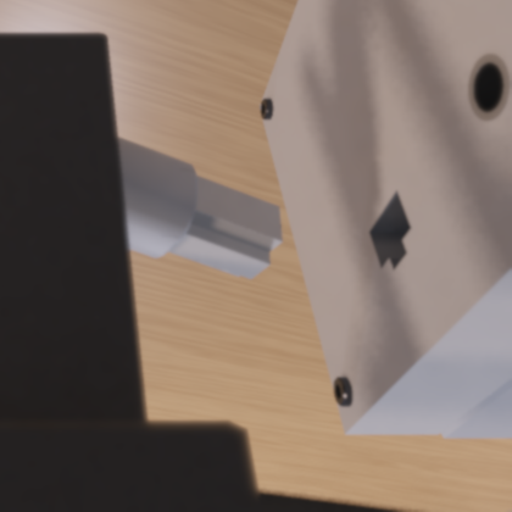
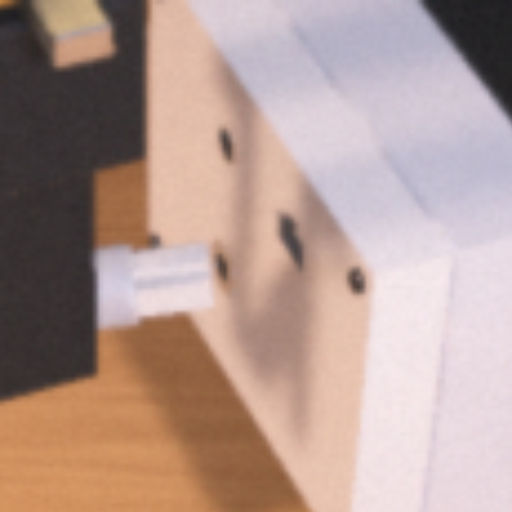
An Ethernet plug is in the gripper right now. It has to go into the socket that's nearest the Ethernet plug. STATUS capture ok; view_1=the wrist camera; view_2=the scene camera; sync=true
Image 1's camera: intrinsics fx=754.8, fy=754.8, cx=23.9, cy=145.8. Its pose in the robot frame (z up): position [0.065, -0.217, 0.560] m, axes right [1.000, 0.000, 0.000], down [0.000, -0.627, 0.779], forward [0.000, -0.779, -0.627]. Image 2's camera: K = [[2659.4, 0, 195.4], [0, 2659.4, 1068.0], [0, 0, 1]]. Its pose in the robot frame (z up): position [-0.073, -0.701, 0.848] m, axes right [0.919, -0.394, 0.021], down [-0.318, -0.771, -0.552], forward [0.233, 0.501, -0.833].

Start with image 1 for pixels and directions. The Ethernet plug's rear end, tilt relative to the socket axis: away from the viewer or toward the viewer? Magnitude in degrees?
toward, 13°
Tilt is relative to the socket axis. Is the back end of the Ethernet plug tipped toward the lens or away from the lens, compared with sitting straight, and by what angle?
Toward the lens, 13°
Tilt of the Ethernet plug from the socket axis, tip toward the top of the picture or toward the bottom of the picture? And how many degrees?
down, 18°
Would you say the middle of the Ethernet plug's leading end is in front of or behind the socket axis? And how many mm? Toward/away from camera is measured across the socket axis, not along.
behind, 2.8 mm
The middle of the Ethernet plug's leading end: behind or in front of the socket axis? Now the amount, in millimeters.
behind, 2.8 mm
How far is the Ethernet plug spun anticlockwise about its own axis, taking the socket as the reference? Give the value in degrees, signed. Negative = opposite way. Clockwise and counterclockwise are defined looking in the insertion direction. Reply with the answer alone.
1
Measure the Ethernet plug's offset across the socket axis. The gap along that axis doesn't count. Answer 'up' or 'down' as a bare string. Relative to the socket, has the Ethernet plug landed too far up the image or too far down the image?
down
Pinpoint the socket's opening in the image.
(388, 230)
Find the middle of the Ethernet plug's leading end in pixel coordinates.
(259, 242)
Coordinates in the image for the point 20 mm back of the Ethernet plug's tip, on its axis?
(145, 200)
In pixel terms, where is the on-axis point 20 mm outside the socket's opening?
(258, 230)
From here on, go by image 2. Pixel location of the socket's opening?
(290, 240)
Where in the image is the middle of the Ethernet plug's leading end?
(209, 274)
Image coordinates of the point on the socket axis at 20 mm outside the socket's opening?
(198, 265)
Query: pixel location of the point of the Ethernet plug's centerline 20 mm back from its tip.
(109, 287)
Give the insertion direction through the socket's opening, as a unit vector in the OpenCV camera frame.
[0.92, -0.32, 0.23]
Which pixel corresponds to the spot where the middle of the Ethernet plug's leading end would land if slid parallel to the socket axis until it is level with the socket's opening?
(297, 250)
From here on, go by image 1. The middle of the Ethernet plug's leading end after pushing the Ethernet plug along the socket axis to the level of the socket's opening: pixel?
(381, 242)
